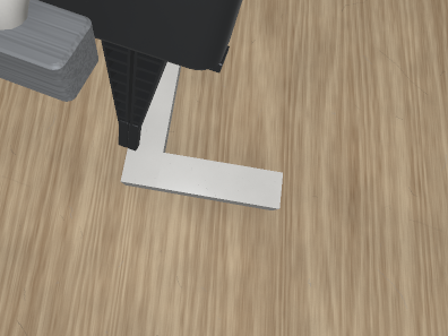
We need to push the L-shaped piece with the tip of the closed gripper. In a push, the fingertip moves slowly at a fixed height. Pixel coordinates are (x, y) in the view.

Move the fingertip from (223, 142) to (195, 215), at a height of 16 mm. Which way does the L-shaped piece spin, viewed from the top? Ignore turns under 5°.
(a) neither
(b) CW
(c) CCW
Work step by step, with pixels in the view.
In the view, it goes mostly down.
The center of mass is at (182, 148).
The push's line passes right of the center of mass.
Pushing down, right of the center of mass, turns it clockwise.
Answer: b
